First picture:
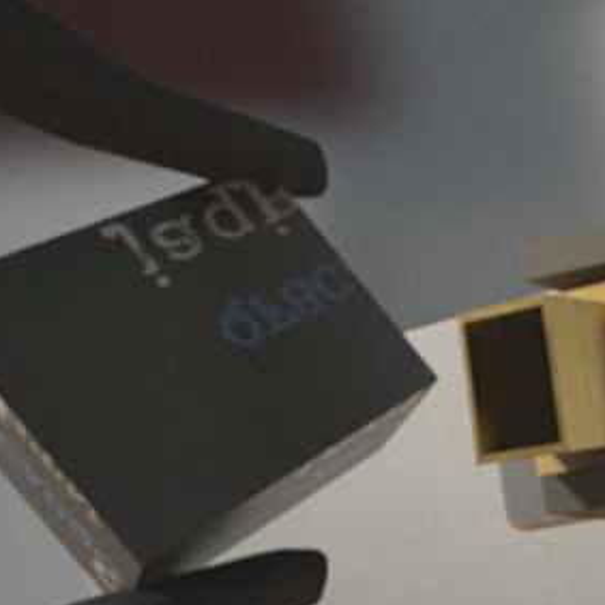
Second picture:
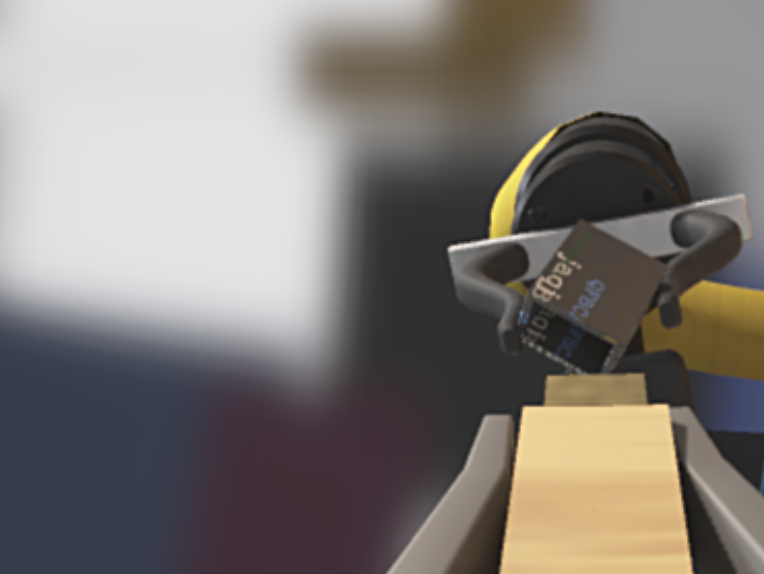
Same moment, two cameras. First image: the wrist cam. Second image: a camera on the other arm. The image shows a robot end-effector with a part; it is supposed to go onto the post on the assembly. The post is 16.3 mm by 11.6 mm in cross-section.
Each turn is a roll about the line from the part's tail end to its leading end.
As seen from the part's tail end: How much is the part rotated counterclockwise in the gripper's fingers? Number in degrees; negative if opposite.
26

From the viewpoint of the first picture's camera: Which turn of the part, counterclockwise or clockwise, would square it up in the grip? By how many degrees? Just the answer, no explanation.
clockwise, 26°

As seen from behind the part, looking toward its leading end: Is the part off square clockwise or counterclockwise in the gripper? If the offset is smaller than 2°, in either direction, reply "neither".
counterclockwise

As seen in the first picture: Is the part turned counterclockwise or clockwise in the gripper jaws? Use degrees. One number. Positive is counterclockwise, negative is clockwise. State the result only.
26
